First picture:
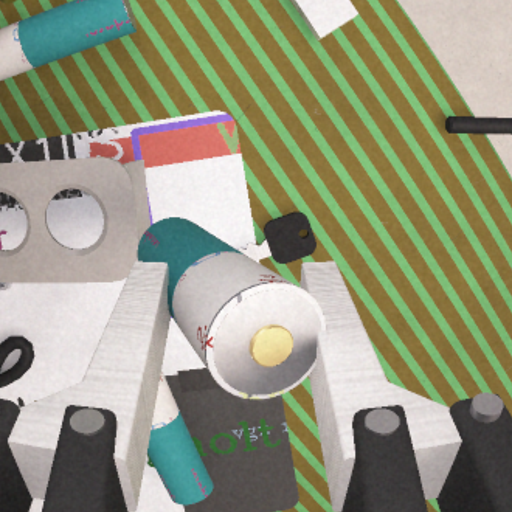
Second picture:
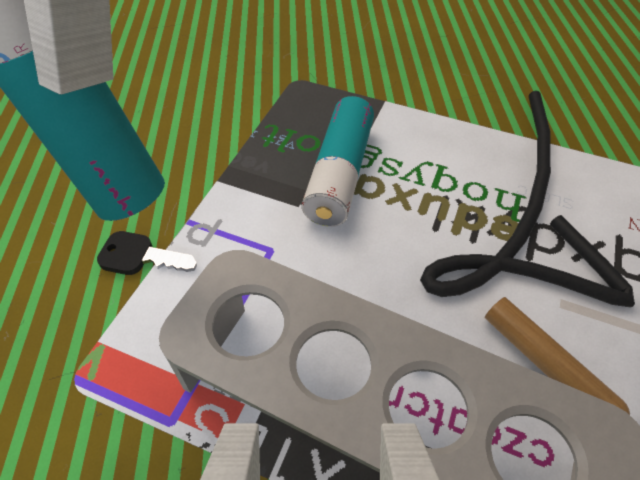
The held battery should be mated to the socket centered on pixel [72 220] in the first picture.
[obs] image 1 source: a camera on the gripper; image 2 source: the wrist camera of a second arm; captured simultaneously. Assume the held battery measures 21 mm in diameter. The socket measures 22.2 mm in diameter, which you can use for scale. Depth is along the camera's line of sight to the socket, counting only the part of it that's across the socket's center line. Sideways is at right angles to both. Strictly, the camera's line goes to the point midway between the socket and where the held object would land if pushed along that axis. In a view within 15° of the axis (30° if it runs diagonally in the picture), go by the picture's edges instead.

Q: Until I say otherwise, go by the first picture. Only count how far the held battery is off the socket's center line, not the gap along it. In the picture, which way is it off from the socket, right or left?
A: right
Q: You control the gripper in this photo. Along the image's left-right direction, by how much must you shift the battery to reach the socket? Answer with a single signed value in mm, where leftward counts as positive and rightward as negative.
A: +40 mm
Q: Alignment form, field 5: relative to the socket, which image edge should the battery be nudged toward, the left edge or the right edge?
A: Left edge
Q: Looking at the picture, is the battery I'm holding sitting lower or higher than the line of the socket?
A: lower
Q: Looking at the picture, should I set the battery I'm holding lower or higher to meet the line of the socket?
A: higher
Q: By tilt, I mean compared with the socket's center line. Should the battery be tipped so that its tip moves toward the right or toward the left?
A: Its tip should move toward the right.
